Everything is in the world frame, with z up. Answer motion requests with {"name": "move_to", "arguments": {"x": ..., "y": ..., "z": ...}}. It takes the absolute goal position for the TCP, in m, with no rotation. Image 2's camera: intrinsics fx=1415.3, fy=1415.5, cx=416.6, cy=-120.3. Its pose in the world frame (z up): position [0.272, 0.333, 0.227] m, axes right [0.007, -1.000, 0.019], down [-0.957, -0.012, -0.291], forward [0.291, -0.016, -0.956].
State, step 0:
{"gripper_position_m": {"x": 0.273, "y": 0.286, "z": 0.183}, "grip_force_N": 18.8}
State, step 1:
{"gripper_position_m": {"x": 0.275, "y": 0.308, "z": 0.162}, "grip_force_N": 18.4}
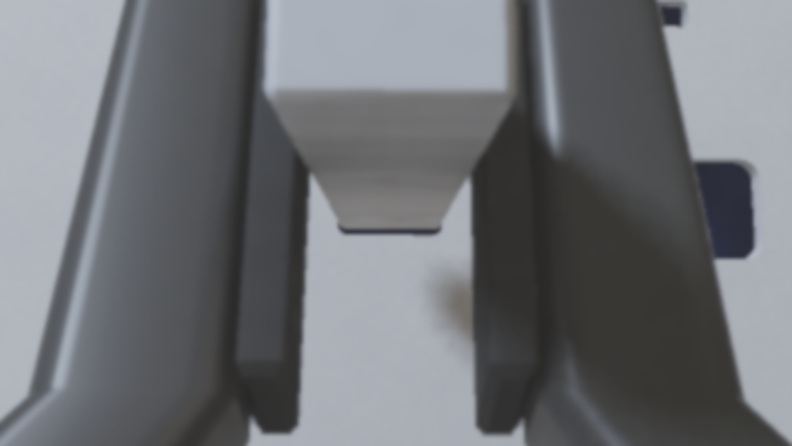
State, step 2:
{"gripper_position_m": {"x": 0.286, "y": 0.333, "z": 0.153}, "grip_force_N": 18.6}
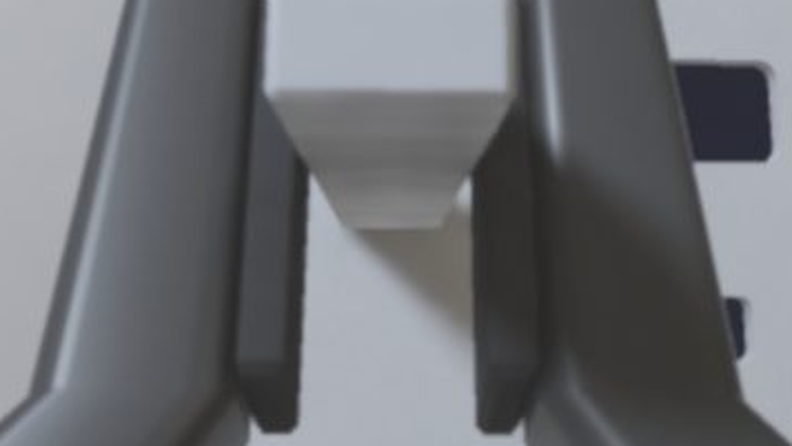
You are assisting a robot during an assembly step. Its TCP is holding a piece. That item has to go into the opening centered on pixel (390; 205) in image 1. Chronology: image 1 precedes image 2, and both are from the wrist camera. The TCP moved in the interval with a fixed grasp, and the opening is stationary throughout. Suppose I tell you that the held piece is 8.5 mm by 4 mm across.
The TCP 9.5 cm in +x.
{"name": "move_to", "arguments": {"x": 0.381, "y": 0.333, "z": 0.153}}
